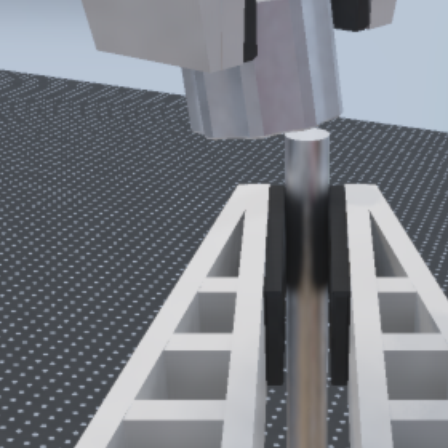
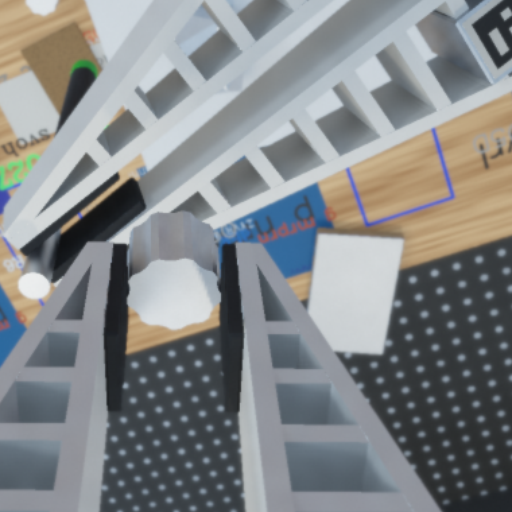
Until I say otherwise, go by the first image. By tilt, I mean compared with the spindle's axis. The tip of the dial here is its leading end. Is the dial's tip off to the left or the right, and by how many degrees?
The right, 7°
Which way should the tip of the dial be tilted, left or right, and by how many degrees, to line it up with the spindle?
Left, 7 degrees
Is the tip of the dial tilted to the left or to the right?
The tip is tilted to the right.
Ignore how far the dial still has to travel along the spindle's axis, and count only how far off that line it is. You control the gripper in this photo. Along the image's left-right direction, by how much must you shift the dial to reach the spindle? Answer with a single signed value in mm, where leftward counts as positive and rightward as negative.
-5.1 mm
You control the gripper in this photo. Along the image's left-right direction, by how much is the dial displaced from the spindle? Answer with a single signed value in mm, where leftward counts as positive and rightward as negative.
+5.1 mm
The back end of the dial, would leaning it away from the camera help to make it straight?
No
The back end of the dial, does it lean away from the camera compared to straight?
Yes
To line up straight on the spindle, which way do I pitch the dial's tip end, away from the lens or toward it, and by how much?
Away from the lens, 4°
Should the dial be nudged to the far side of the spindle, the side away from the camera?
Yes
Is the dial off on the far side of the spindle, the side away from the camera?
No
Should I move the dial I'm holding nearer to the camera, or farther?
I should move it farther.
